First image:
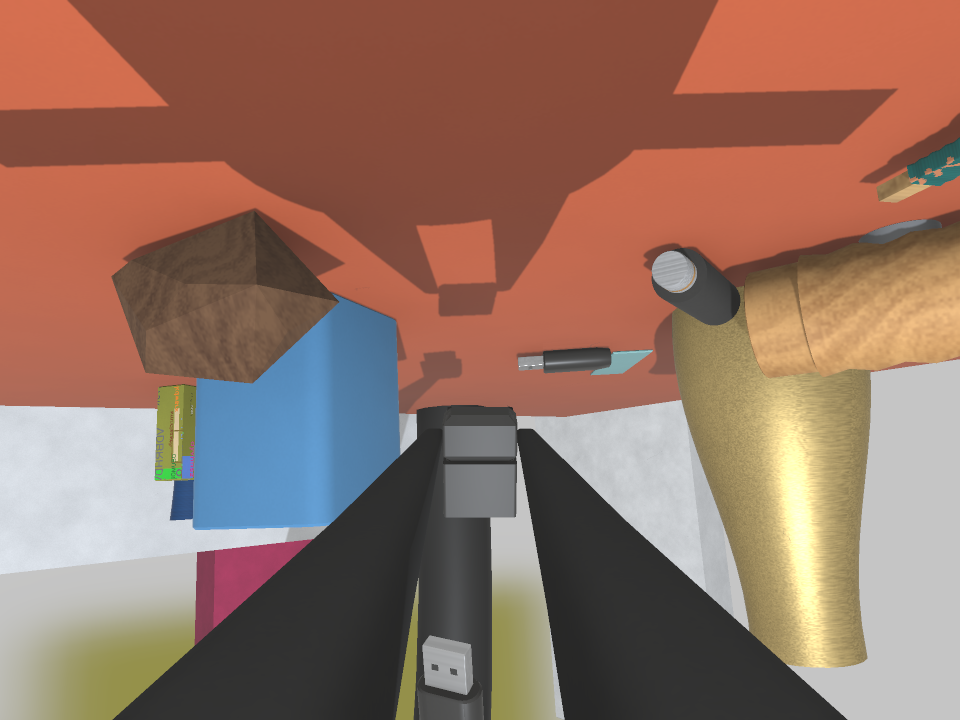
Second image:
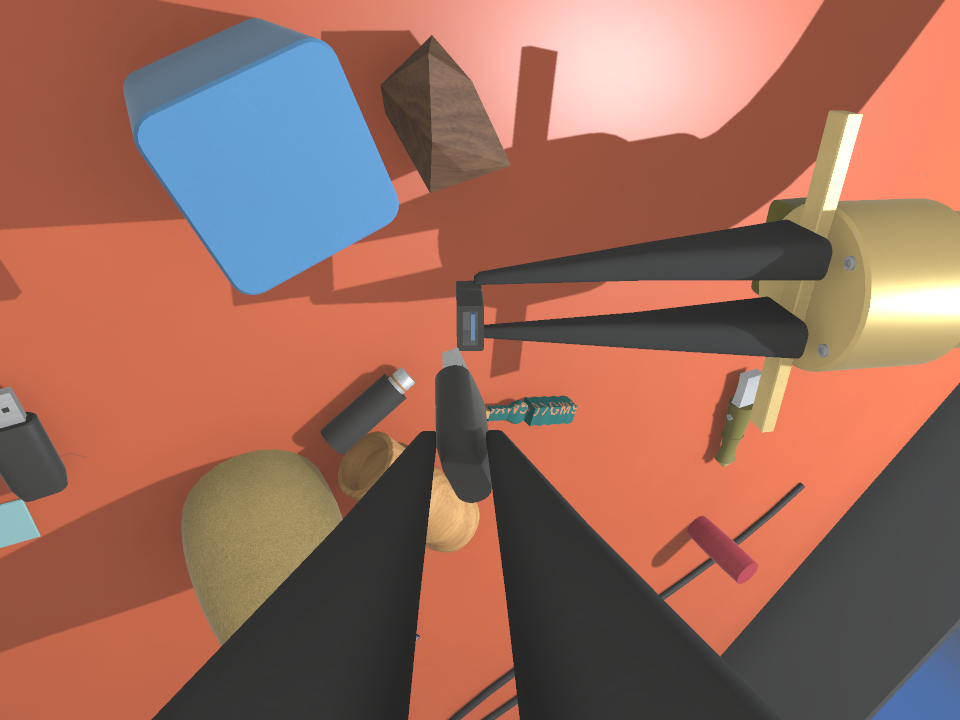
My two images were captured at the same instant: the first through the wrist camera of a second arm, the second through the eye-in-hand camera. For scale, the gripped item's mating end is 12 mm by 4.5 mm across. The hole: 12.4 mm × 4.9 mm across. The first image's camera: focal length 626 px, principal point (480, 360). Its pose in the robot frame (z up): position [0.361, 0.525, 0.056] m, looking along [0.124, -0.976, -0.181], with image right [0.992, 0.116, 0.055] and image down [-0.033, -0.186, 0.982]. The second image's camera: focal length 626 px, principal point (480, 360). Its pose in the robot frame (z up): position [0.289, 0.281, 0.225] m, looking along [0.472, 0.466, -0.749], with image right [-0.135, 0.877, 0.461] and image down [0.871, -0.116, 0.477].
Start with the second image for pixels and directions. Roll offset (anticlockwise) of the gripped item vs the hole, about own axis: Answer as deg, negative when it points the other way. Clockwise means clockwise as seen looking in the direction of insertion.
21.2

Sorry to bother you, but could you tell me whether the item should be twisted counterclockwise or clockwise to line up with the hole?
Clockwise

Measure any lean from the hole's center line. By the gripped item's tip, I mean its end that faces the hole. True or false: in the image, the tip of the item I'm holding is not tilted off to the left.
False

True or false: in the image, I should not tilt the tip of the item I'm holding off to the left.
True

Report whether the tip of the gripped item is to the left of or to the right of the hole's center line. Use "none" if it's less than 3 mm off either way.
left

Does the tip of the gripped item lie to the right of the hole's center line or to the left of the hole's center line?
left

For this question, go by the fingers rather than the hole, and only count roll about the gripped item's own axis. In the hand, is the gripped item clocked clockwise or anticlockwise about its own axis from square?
anticlockwise

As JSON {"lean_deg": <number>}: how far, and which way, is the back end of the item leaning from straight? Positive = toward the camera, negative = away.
{"lean_deg": -2.7}

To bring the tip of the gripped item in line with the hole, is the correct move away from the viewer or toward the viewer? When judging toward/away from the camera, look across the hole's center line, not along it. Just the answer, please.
away

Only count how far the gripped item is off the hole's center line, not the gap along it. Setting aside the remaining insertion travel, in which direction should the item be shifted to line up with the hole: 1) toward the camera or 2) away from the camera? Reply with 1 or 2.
2

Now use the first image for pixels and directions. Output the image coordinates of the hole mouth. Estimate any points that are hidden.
(479, 507)

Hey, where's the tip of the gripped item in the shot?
(446, 644)

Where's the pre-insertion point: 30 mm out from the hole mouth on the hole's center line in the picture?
(479, 618)

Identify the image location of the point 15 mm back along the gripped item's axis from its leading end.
(449, 694)

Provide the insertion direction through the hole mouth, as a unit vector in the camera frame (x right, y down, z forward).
[0.00, -0.97, -0.26]

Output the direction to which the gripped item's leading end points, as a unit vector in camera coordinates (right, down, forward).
[-0.05, -0.97, -0.22]

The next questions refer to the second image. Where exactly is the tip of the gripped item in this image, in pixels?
(458, 367)

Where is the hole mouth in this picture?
(470, 328)

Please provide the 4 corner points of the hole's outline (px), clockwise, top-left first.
(462, 311), (477, 311), (477, 345), (463, 345)

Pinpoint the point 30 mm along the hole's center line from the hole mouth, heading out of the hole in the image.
(473, 374)

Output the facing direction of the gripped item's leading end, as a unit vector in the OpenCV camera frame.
[-0.07, -0.52, 0.85]

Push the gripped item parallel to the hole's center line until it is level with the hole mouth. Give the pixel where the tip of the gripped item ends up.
(457, 305)

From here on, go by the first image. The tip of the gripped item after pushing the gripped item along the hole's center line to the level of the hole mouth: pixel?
(444, 499)

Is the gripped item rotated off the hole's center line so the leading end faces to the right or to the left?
left
